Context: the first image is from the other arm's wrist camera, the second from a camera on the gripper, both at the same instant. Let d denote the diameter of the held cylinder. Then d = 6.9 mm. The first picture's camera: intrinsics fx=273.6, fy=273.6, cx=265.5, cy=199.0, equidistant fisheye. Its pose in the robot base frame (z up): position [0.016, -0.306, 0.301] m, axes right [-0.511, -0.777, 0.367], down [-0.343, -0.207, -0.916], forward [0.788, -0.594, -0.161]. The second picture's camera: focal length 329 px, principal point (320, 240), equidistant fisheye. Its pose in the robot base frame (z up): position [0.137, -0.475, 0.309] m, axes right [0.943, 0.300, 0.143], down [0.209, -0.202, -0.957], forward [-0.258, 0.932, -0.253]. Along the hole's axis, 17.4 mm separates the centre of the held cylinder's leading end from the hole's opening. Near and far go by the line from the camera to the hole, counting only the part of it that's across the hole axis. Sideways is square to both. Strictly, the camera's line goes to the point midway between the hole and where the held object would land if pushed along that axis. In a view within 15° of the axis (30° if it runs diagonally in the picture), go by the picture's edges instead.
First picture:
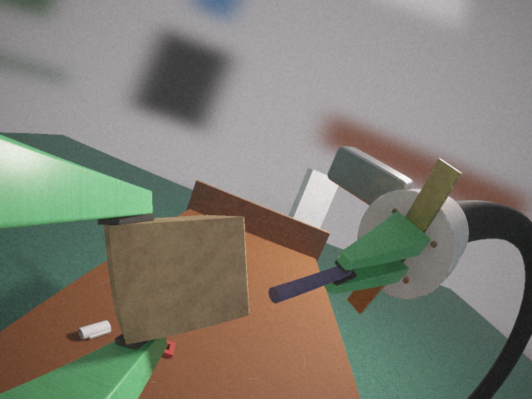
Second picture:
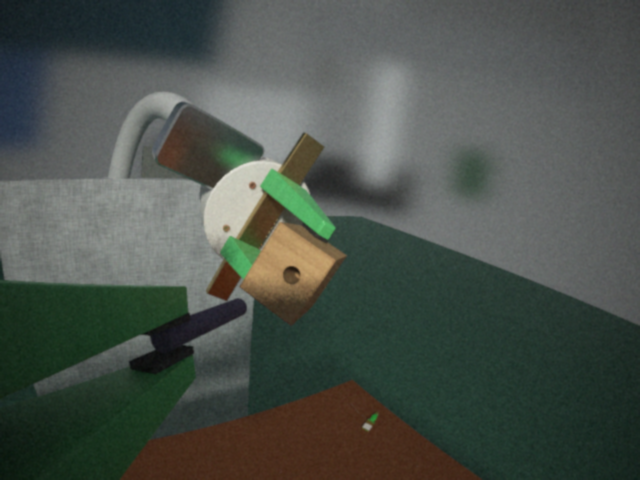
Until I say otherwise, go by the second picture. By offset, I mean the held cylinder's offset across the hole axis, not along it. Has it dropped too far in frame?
Yes

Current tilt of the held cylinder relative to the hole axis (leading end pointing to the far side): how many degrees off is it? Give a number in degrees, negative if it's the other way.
+0.9

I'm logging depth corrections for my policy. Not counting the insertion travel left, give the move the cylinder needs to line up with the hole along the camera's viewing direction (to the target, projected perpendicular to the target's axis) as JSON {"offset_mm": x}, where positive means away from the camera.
{"offset_mm": -18.9}

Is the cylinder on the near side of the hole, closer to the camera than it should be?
No
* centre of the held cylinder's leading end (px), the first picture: (273, 295)
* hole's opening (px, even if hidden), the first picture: (223, 255)
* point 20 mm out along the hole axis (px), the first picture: (266, 249)
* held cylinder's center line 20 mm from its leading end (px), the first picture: (308, 283)
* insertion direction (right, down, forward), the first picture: [-0.80, 0.03, -0.60]
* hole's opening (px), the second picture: (291, 275)
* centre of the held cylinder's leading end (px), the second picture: (238, 307)
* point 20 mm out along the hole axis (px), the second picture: (276, 281)
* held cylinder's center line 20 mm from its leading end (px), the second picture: (213, 318)
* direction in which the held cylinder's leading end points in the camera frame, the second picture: [0.18, 0.01, 0.98]
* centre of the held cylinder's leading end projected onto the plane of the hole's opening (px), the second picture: (255, 299)
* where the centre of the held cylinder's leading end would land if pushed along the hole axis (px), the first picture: (236, 305)

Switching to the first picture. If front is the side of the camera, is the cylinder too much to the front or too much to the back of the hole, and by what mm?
Too much to the front, 1.2 mm.

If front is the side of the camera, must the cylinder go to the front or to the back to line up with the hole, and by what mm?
To the back, 1.2 mm.
